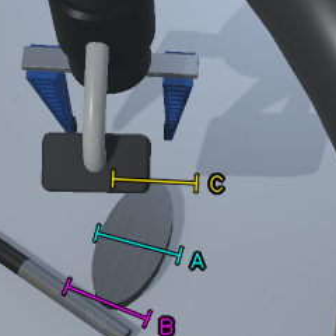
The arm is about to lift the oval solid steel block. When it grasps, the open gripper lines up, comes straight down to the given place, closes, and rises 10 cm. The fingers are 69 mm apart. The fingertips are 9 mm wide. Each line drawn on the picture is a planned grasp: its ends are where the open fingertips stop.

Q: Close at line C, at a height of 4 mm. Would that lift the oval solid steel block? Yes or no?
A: No
